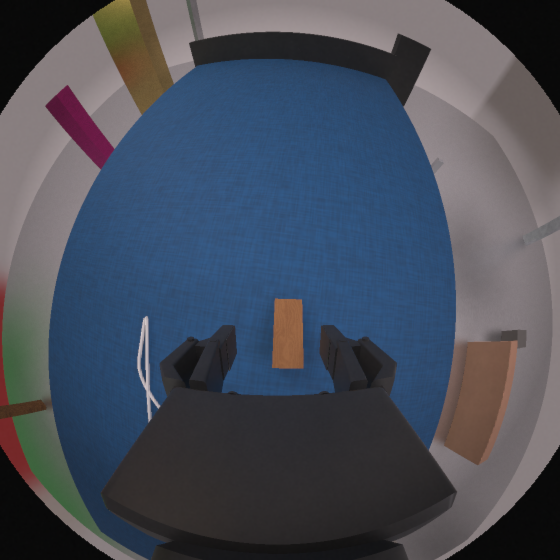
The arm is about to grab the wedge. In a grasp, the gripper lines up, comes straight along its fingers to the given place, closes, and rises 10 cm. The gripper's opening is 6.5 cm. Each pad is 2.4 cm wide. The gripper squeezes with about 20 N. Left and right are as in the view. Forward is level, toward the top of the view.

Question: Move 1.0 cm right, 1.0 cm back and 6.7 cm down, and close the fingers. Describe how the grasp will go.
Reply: It's held firmly, and lifts cleanly.
